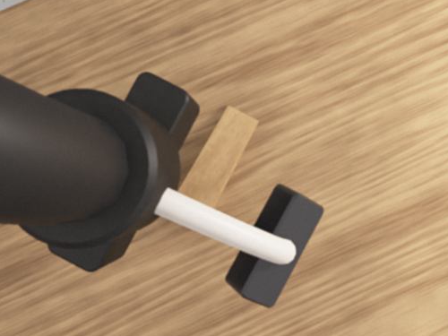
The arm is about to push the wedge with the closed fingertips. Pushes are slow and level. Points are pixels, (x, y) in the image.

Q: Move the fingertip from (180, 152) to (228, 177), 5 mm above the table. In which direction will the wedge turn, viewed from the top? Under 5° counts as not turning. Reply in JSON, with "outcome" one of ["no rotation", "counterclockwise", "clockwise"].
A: {"outcome": "clockwise"}
